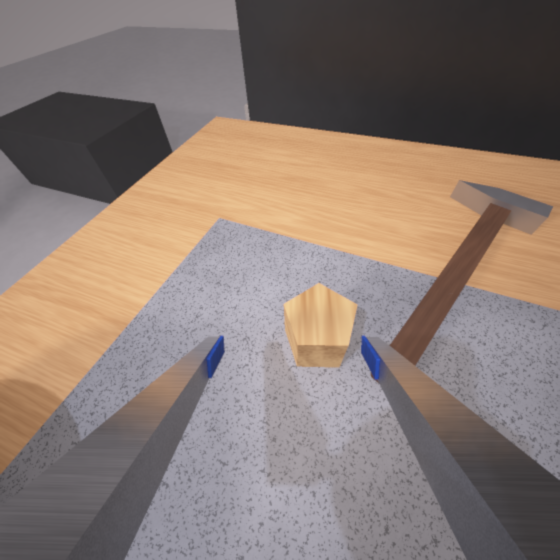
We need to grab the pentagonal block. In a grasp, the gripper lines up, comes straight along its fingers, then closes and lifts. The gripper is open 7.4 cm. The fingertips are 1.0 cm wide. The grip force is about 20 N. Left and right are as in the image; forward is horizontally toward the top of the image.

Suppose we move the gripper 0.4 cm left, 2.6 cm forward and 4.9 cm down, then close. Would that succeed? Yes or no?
No
